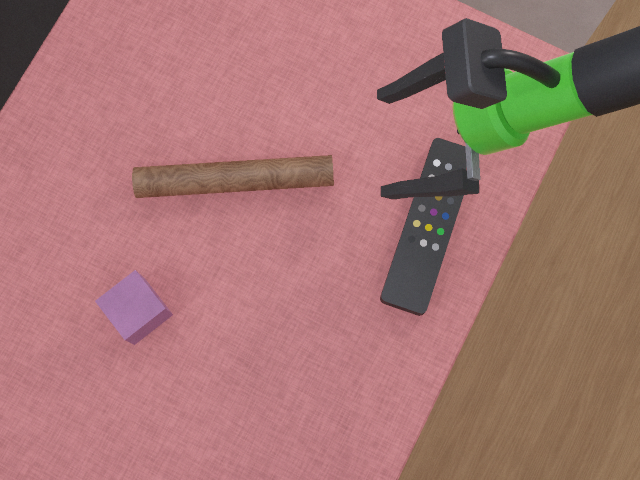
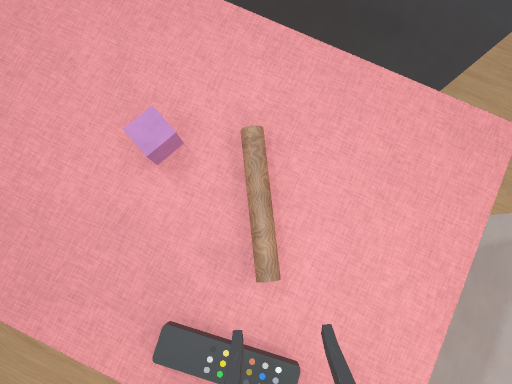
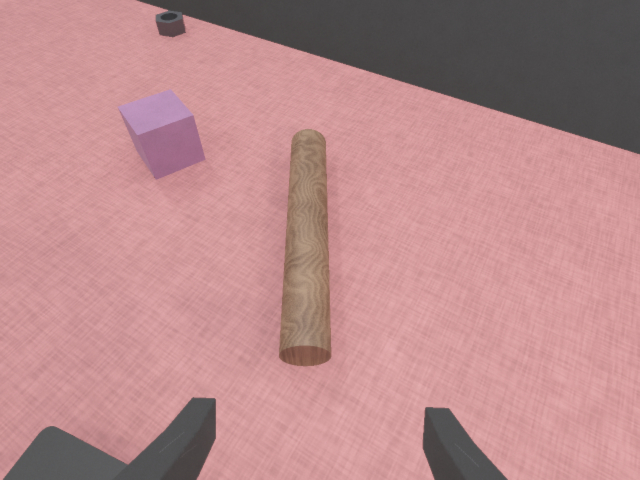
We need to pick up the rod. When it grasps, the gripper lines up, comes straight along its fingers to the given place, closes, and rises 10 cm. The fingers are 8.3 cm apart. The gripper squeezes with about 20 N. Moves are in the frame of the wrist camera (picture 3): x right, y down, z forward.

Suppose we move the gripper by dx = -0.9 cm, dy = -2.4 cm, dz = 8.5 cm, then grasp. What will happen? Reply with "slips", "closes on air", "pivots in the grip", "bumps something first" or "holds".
holds
